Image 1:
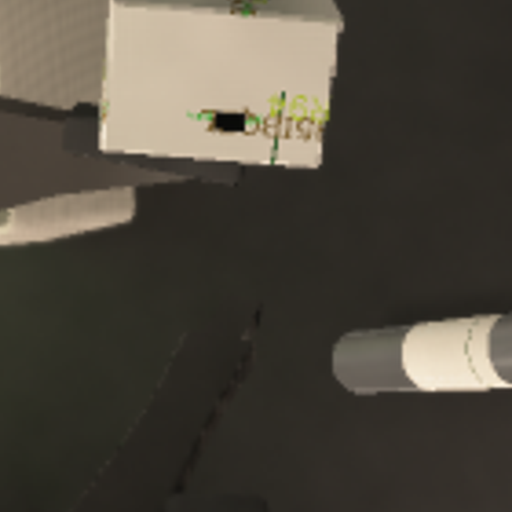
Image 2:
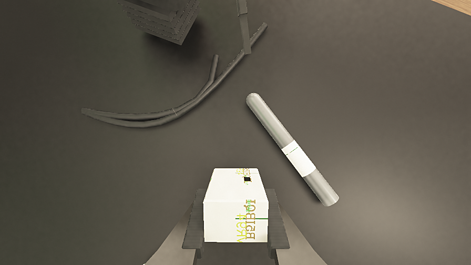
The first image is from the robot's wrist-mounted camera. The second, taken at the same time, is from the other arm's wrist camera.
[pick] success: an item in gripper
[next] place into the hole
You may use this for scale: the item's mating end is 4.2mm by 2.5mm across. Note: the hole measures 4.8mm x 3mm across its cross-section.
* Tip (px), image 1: (243, 307)
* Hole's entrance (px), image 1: (229, 122)
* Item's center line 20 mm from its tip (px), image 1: (206, 371)
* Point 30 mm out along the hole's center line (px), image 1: (249, 208)
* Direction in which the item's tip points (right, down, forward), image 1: [0.29, -0.18, 0.94]
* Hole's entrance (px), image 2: (247, 179)
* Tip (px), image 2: (247, 53)
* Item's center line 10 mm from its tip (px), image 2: (244, 26)
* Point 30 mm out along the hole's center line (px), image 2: (247, 117)
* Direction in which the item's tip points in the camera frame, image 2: [0.17, 0.88, 0.44]
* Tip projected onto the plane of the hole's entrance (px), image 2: (246, 182)
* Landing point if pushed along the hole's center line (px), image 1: (207, 117)

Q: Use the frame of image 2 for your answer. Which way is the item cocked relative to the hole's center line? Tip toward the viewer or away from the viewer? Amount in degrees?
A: 18° away

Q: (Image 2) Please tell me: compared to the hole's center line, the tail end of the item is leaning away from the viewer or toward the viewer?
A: Toward

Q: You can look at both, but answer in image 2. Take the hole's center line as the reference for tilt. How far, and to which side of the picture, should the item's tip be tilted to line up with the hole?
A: 9° to the left

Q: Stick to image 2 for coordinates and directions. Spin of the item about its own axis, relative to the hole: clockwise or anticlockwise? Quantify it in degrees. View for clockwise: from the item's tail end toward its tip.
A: Can't tell exactly from this view: probably between 9° clockwise and 23° anticlockwise. I'd look again from closer, or from another side.

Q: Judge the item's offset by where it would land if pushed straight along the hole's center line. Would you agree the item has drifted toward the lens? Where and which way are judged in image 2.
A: Yes

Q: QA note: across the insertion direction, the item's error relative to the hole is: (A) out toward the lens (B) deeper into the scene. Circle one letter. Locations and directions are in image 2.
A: A

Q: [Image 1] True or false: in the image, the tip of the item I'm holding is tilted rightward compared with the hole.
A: True

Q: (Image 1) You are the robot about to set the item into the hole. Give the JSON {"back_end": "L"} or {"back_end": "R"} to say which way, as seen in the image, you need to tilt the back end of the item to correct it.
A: {"back_end": "R"}
